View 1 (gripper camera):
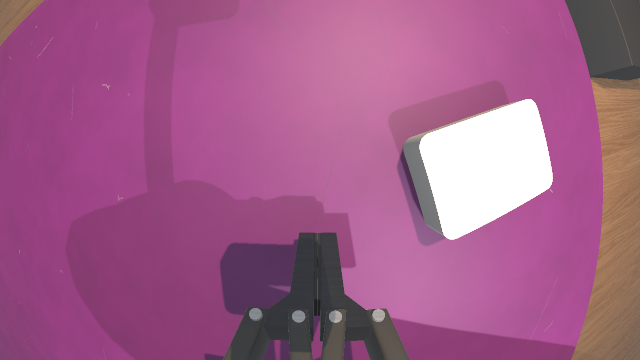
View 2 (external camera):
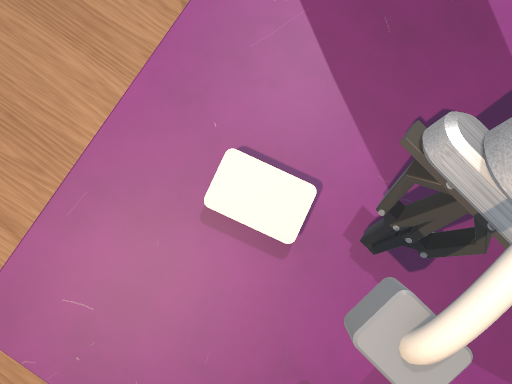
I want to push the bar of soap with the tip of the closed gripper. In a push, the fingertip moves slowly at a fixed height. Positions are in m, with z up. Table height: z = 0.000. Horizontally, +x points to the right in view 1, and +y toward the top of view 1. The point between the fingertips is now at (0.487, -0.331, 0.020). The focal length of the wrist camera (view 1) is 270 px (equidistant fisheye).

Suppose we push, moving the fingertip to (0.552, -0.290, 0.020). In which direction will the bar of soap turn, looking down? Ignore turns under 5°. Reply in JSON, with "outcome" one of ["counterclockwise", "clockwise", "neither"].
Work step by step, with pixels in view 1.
The push goes from (317, 244) to (451, 158).
In view 1, it goes mostly right.
The center of mass is at (485, 163). Projected to the push's height, it's at (493, 164).
The push's line passes above the center of mass.
Pushing right, above the center of mass, turns it clockwise.
Answer: {"outcome": "clockwise"}

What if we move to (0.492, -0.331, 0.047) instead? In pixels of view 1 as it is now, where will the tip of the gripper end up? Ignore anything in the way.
(330, 267)

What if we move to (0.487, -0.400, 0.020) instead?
(316, 357)
